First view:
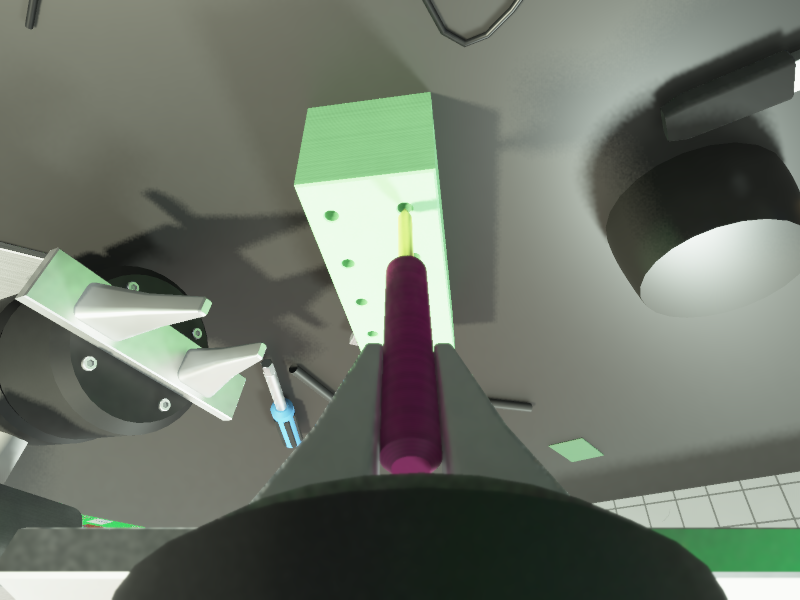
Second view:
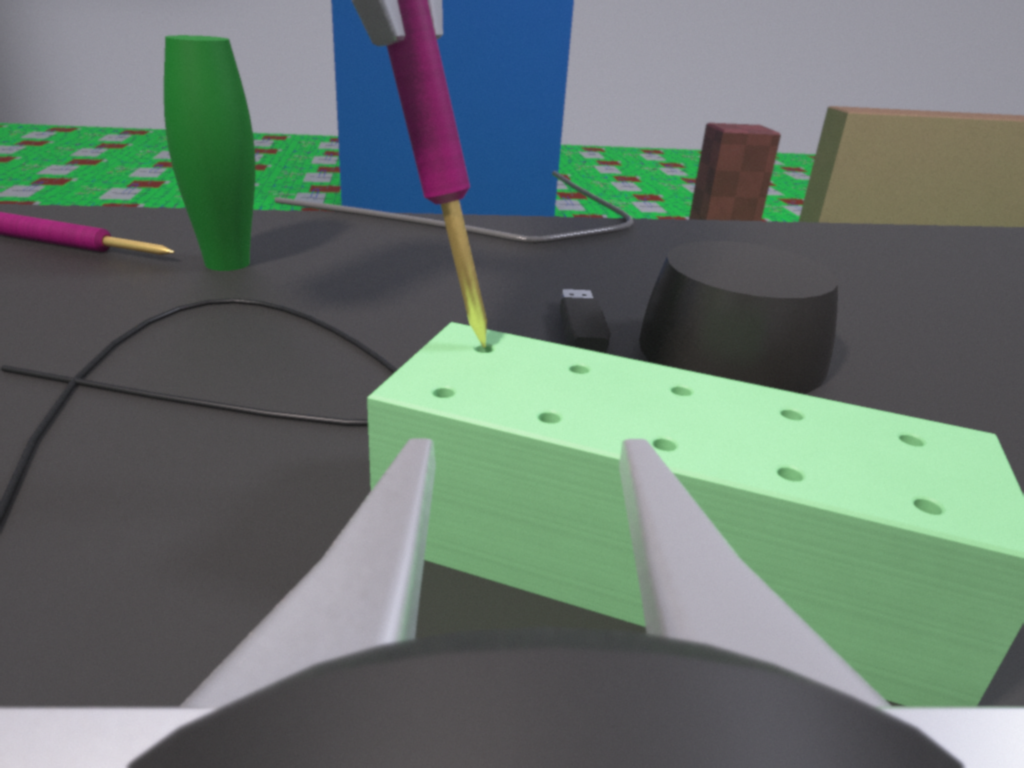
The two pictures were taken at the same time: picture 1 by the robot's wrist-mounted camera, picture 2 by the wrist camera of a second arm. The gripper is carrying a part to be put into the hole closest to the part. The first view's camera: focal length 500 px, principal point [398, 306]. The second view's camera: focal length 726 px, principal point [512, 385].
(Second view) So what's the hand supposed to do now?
Tilt the part's back end 15 degrees right and 9 degrees closer to the camera, pivoting on its tip. Then guide it straight in.
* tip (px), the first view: [404, 209]
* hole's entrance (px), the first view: [404, 208]
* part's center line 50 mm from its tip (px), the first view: [407, 305]
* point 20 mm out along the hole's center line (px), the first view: [405, 257]
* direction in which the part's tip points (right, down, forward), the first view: [0.00, -0.60, 0.80]
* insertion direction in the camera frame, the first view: [0.00, -0.81, 0.58]
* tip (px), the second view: [484, 347]
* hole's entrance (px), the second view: [484, 348]
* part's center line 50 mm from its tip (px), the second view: [431, 127]
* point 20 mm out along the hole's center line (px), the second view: [488, 267]
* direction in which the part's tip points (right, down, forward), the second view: [0.21, 0.92, 0.34]
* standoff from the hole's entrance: 0.2 mm
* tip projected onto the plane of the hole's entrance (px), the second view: [484, 348]
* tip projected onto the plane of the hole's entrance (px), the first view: [404, 208]
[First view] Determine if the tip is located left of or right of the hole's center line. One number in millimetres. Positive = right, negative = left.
0.0
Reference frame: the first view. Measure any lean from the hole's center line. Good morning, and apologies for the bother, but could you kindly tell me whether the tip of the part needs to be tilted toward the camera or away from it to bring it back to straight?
Toward
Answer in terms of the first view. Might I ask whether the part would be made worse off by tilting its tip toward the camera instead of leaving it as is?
No
